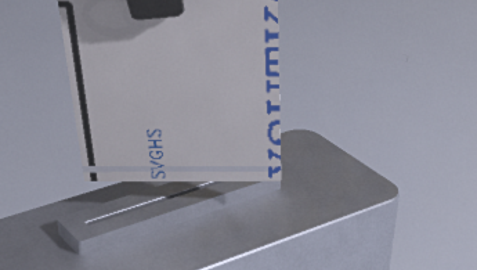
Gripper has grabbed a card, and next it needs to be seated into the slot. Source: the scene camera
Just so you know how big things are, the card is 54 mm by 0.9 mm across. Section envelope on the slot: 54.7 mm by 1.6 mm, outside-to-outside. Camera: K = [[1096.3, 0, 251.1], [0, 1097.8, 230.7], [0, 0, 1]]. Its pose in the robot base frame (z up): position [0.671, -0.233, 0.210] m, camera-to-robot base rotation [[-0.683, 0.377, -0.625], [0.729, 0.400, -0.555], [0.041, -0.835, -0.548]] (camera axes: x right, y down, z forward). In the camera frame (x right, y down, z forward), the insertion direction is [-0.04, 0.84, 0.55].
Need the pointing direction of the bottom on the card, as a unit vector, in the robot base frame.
[-0.09, 0.01, -1.00]

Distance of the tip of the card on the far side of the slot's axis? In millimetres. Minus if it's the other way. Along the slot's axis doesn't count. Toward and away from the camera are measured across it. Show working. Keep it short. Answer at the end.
Bottom at [182, 180], slot at [173, 195]
Gap along the axis ≈ 8.4 mm
Pushed straight in, it lands at [182, 206]
Its miss has a component of 11.3 px to the near side
Scale that way ≈ 1.89 px/mm
Offset = 11.3 / 1.89 = 6.0 mm
=> -6.0

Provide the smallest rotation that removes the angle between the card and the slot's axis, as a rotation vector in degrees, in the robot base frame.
[-1, -5, 0]

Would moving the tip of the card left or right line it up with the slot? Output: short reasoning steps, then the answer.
Bottom at [182, 180], slot at [173, 195]
Gap along the axis ≈ 8.4 mm
Pushed straight in, it lands at [182, 206]
Its miss has a component of 8.6 px right
Scale that way ≈ 3.58 px/mm
Offset = 8.6 / 3.58 = 2.4 mm
=> Left

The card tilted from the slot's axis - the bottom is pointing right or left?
Right

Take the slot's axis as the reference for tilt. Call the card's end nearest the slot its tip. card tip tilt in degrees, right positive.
4

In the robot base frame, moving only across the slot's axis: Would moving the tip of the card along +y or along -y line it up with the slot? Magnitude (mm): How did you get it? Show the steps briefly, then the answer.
Move right ≈ -2.4 mm, along [-0.72, 0.69, 0.00]
Move to the far side ≈ 6.0 mm, along [-0.69, -0.72, 0.00]
y: -2.4 × 0.69 + 6.0 × -0.72 = -6.0 mm
=> 6.0 mm -y

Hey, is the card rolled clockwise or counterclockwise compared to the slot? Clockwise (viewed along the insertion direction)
Clockwise

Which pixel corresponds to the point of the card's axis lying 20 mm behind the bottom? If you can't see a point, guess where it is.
[177, 117]

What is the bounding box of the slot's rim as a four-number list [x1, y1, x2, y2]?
[88, 169, 252, 224]

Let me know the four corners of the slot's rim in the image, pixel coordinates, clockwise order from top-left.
[88, 221], [249, 169], [252, 172], [91, 224]

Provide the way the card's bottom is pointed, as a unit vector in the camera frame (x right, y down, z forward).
[0.03, 0.80, 0.60]

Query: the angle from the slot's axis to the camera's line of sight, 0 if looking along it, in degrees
58
